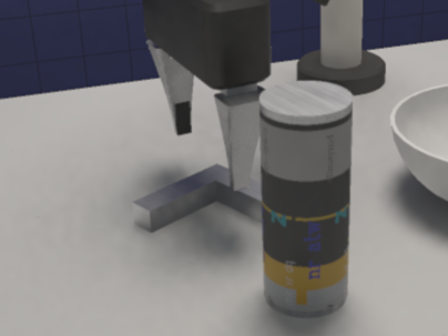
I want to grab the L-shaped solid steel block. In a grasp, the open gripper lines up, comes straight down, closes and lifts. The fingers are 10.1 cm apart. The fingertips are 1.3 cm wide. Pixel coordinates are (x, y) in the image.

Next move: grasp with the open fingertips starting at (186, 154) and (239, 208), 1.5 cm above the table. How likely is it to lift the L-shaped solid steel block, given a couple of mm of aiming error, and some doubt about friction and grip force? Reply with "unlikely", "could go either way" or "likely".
could go either way
